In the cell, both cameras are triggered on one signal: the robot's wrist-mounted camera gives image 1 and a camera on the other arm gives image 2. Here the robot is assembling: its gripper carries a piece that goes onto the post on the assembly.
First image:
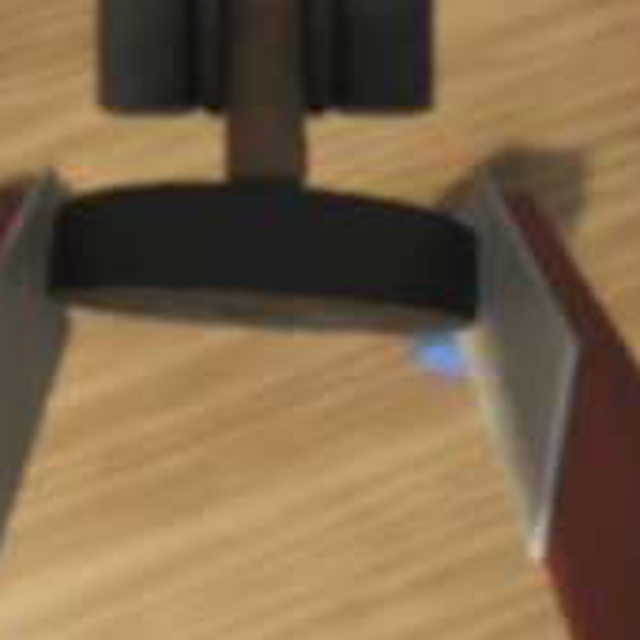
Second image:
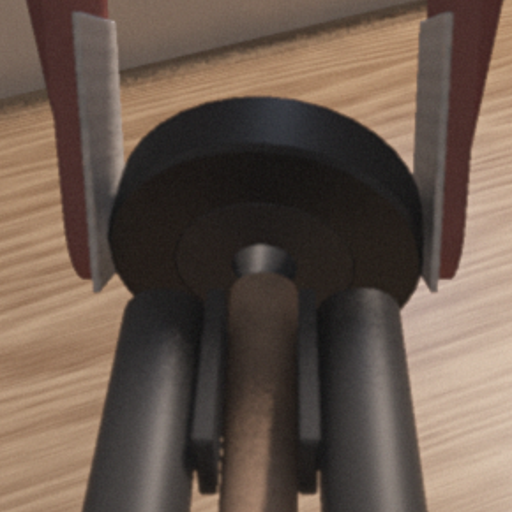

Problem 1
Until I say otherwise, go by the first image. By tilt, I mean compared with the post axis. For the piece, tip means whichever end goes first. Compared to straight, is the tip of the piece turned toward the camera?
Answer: No
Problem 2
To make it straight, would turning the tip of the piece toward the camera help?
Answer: Yes
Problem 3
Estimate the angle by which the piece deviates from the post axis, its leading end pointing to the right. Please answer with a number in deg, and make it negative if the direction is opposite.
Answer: +3.7
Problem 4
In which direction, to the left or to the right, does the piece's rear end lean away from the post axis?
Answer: Left
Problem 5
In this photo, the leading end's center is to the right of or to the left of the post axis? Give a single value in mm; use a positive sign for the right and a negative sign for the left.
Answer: 0
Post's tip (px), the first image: (265, 185)
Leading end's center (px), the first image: (266, 226)
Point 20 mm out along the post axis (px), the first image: (265, 362)
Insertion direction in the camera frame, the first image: [0.00, -0.99, 0.14]
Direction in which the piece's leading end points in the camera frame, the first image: [0.07, -0.98, 0.17]
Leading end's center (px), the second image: (264, 267)
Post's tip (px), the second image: (264, 291)
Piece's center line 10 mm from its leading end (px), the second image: (269, 219)
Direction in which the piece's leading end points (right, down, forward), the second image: [-0.07, 0.80, -0.59]
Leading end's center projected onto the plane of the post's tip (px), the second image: (263, 291)
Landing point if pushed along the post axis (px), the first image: (266, 185)
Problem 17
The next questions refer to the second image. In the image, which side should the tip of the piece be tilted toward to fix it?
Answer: Right
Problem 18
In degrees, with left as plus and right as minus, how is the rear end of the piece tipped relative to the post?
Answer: -3.6°
